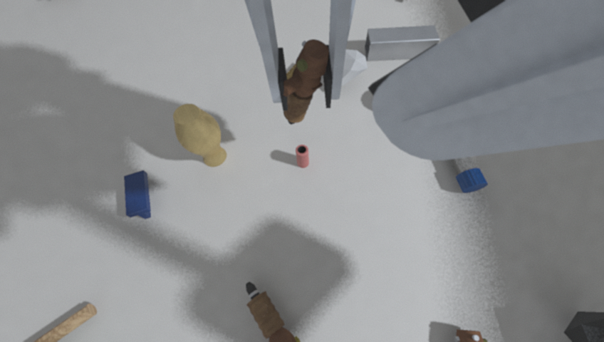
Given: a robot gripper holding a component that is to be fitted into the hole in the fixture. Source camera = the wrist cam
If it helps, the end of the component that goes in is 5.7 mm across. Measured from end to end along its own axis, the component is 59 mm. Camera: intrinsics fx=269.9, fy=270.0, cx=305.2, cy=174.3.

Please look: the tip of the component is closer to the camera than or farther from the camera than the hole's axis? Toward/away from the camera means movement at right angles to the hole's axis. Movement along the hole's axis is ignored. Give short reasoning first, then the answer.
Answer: Lower end at (290,122), hole at (301,149)
Gap along the axis ≈ 24.3 mm
Pushed straight in, it lands at (293,143)
Its miss has a component of 6.6 px farther from the camera
Scale that way ≈ 1.2 px/mm
Offset = 6.6 / 1.2 = 5.5 mm
=> Farther
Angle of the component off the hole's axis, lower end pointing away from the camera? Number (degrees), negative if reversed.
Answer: 6
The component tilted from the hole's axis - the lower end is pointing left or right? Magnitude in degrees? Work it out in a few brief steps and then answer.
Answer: Lower end at (290,122)
50 mm back along its center line: (311,64)
If it were straight, that would be at (281,56)
The difference has a component of 28.7 px right
At about 2.14 px/mm, that's 28.7 / 2.14 = 13.4 mm
Its upper end leans asin(13.4 / 50) = 16° that way, so its lower end points left
=> 16° left
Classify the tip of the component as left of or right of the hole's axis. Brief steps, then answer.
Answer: Lower end at (290,122), hole at (301,149)
Gap along the axis ≈ 24.3 mm
Pushed straight in, it lands at (293,143)
Its miss has a component of 7.3 px left
Scale that way ≈ 1.41 px/mm
Offset = 7.3 / 1.41 = 5.2 mm
=> Left
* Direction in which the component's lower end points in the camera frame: [-0.24, 0.37, 0.90]
